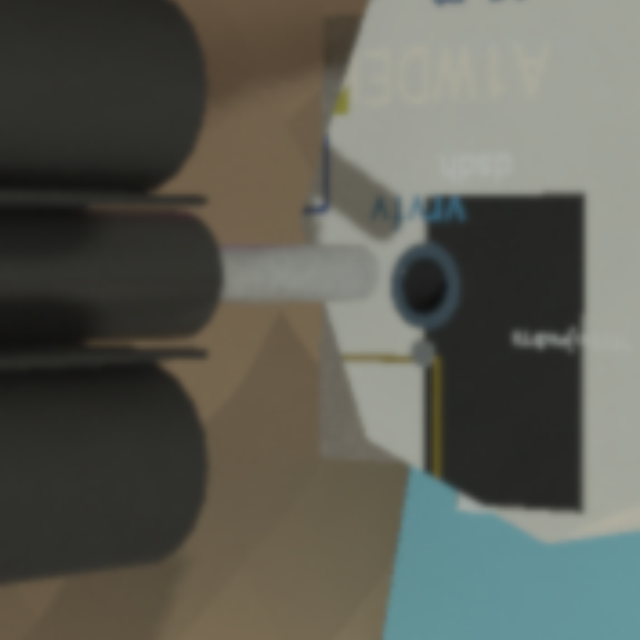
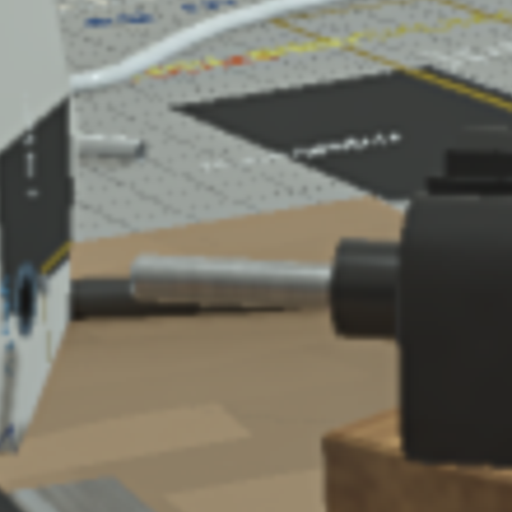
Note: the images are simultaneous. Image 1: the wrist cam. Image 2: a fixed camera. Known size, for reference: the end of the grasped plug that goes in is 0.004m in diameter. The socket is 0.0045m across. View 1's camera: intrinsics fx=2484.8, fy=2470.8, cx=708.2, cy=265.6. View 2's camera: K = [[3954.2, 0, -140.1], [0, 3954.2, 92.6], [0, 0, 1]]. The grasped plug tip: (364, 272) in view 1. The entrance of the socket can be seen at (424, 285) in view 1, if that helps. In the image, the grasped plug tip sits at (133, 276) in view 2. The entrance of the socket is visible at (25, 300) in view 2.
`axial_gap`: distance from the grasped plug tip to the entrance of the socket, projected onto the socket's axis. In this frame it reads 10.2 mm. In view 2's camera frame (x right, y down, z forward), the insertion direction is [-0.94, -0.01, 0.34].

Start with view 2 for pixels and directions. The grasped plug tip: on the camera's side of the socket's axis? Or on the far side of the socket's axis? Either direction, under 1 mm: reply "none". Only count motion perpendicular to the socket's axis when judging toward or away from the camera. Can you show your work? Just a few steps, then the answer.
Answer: View 2: tip at (133, 276), socket at (25, 300)
View 1: tip at (364, 272), socket at (424, 285)
Let g be the gap along the axis, d the offset away from view 2's camera, and s the offset downward in view 2
s ≈ -2.3 mm
In view 2 it looks 9.2 mm out along the axis: 0.96 g + 0.29 d = 9.2
In view 1 it looks -0.9 mm across the axis (down is positive): 0.96 d - 0.29 s = -0.9
Solving: g = 10.1 mm, d = -1.6 mm
Final answer: Camera's side

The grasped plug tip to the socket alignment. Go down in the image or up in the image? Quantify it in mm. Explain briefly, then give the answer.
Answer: Tip at (133, 276), socket at (25, 300)
Gap along the axis ≈ 10.2 mm
Pushed straight in, it lands at (20, 273)
Its miss has a component of 26.8 px up in the image
Scale that way ≈ 11.5 px/mm
Offset = 26.8 / 11.5 = 2.3 mm
Final answer: Down, 2.3 mm
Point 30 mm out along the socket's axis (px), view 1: (132, 285)
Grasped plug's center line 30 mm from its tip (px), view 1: (30, 276)
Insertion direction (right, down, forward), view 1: [0.53, 0.01, 0.85]
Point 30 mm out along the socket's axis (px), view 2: (364, 310)
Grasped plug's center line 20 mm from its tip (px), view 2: (363, 288)
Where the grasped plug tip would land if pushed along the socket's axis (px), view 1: (453, 273)

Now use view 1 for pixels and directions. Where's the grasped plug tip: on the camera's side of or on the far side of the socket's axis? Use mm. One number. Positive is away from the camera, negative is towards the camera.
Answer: -2.7
